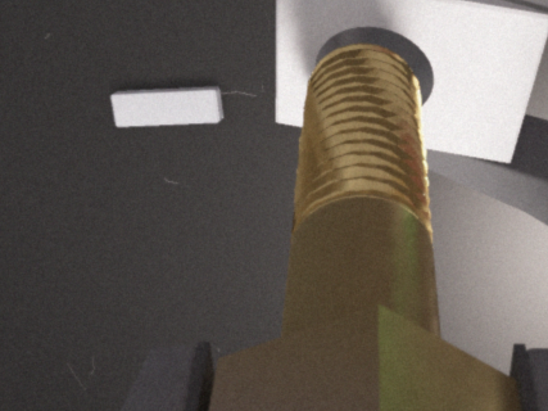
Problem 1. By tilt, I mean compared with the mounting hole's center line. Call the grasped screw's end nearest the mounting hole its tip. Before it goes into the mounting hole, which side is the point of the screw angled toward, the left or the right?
It's angled toward the left.
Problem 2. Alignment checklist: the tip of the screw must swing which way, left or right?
right
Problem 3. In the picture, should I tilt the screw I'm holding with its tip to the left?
No
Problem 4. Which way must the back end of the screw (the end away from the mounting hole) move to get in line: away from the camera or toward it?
Away from the camera
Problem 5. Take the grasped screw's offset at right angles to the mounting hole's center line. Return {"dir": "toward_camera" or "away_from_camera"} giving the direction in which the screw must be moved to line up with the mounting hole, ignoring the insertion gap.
{"dir": "toward_camera"}
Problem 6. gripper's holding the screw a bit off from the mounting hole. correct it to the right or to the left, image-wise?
to the right
